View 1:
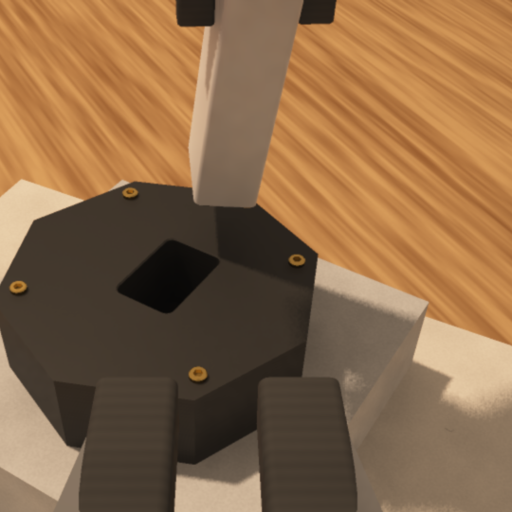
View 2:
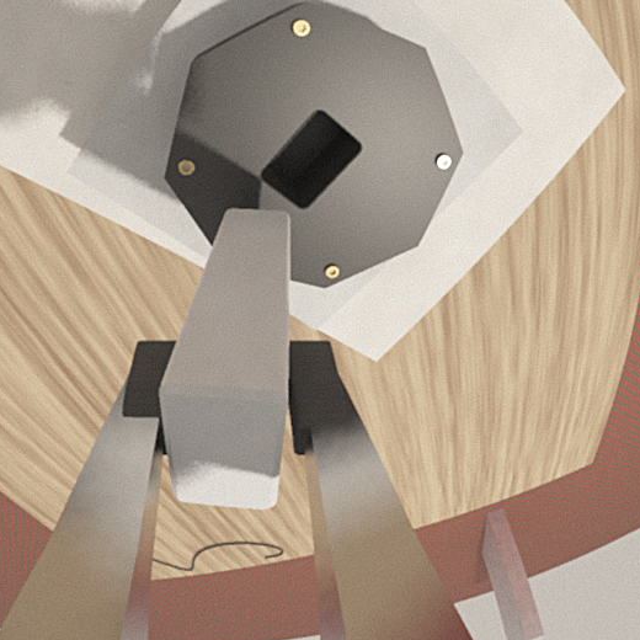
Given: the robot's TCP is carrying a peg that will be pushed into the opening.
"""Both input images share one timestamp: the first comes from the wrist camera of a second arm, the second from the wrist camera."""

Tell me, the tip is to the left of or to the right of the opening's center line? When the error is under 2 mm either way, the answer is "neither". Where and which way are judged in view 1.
Right
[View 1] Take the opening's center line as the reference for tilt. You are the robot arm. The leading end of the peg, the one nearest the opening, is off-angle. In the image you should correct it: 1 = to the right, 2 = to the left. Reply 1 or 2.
1
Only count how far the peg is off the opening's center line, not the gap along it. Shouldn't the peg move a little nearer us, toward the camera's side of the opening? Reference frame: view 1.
Yes
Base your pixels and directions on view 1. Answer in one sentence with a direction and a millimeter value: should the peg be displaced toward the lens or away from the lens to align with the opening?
It should be displaced 25.4 mm toward the lens.
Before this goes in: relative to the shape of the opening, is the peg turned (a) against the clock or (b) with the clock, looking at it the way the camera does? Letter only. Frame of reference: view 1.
a
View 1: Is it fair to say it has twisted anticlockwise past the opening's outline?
Yes
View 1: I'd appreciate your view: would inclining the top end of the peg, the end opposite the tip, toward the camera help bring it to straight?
No
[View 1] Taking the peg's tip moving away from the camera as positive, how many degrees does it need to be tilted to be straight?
-5.1°
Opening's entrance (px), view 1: (169, 274)
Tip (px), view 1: (220, 177)
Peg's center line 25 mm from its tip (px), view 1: (233, 108)
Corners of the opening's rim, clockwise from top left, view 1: (114, 289), (170, 236), (222, 259), (168, 314)
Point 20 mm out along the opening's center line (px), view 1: (167, 220)
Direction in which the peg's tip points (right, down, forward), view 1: [-0.14, 0.60, 0.79]
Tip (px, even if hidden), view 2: (256, 253)
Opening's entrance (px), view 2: (311, 161)
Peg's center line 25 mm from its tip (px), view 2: (250, 291)
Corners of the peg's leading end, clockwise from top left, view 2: (229, 211), (285, 213), (281, 292), (229, 289)
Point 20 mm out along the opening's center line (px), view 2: (322, 183)
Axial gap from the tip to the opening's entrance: 16.9 mm
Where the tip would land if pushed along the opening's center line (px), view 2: (253, 228)
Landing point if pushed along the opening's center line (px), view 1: (219, 221)
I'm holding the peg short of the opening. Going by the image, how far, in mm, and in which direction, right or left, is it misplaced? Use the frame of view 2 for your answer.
23.8 mm, left
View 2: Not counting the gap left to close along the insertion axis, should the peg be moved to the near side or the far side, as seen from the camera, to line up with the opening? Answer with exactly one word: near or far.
near
